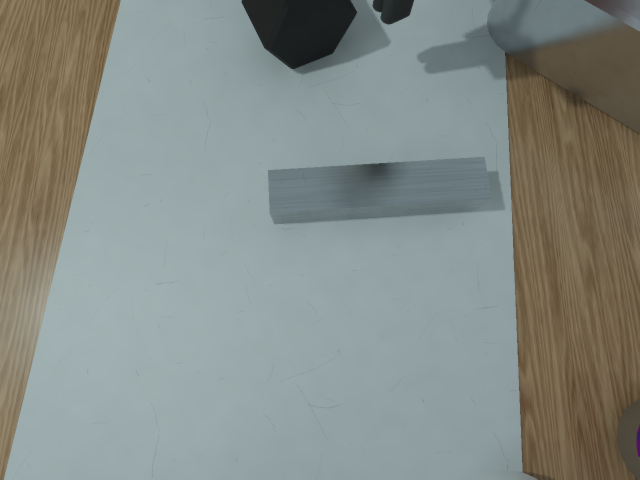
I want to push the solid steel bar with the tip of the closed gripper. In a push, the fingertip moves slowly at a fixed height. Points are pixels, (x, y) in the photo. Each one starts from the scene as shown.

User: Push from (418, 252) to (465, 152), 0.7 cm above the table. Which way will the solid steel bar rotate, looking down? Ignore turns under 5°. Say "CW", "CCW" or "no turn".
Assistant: CCW

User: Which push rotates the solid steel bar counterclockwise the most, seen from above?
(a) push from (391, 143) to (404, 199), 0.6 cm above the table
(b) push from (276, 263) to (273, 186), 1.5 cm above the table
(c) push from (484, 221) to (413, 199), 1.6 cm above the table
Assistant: (c)

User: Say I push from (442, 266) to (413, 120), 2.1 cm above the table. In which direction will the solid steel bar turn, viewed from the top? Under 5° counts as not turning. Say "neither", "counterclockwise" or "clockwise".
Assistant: counterclockwise

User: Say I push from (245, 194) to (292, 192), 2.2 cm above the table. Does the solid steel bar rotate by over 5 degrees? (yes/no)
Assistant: no

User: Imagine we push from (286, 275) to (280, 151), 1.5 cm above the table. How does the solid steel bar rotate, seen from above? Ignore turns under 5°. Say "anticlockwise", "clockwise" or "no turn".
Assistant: clockwise

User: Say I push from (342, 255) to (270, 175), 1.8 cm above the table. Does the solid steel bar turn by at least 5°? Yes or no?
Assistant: Yes
